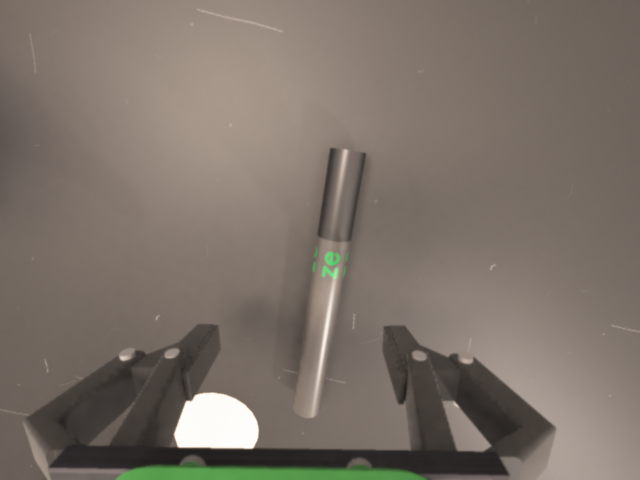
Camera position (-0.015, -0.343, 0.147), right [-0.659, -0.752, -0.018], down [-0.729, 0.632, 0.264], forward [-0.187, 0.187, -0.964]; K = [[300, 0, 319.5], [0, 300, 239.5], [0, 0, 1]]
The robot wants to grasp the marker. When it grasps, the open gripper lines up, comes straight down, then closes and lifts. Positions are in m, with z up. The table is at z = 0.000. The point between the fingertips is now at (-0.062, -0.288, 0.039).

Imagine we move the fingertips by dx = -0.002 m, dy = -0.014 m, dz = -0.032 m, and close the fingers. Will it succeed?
Yes.

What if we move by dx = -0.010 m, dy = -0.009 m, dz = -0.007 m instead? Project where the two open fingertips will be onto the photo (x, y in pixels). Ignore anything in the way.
(256, 330) and (410, 331)

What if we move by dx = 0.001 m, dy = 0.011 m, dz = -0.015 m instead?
(213, 331) and (357, 332)

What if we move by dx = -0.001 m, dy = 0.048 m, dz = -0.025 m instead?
(174, 362) and (301, 363)

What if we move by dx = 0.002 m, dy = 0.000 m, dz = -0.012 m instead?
(226, 318) and (375, 319)

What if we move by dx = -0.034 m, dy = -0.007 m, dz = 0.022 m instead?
(280, 422) and (468, 425)
